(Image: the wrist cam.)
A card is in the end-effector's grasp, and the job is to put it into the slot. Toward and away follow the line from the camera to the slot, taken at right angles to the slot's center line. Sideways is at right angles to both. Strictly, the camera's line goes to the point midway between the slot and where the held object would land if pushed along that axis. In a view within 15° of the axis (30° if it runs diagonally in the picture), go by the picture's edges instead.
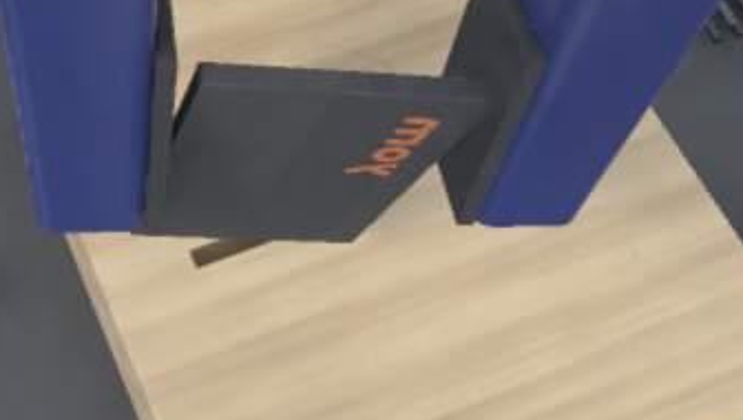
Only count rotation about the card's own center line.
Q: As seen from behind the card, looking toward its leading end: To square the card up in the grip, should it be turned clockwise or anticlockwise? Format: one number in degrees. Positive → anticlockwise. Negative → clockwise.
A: 0
